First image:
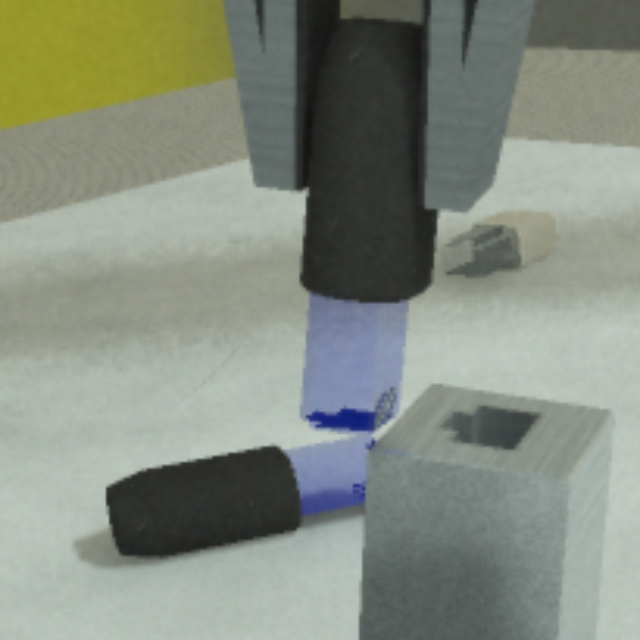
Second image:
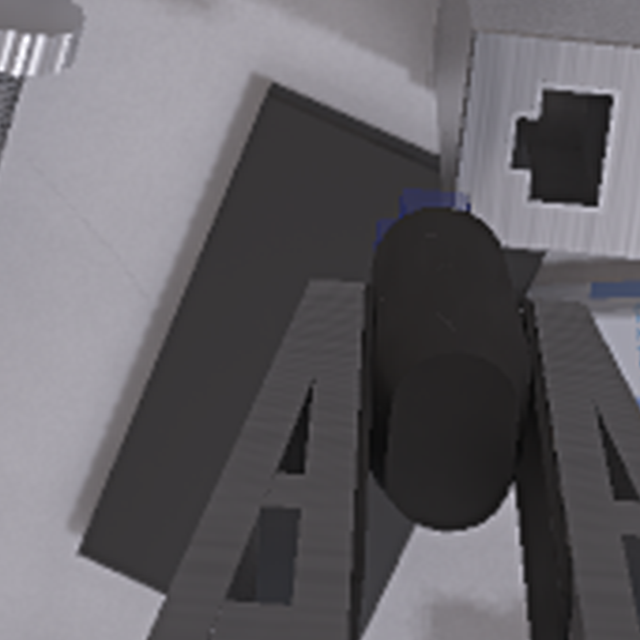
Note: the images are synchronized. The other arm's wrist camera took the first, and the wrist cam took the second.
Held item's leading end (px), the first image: (354, 422)
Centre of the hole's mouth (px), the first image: (496, 427)
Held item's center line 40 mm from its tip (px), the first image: (386, 56)
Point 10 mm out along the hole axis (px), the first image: (502, 344)
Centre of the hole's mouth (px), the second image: (570, 148)
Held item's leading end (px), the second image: (429, 245)
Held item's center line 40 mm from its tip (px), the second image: (449, 421)
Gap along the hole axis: 2 mm
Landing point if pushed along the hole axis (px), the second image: (428, 234)
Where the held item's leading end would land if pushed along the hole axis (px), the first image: (353, 442)
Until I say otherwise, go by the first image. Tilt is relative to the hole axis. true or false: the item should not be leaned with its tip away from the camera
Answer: false
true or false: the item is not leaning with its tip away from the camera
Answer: true
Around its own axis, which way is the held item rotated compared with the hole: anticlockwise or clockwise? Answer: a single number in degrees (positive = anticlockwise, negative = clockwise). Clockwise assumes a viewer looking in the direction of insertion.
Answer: 0.7
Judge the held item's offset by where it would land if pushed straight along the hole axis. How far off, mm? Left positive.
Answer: 16 mm
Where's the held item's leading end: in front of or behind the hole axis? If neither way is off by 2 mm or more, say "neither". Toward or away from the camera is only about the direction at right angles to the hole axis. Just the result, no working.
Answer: In front
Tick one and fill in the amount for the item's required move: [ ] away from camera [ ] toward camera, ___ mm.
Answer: Away from camera, 7 mm
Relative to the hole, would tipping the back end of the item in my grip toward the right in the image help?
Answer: No
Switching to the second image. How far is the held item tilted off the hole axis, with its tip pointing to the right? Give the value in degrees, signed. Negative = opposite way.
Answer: -2.0
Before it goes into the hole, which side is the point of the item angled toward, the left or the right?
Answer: It's angled toward the left.
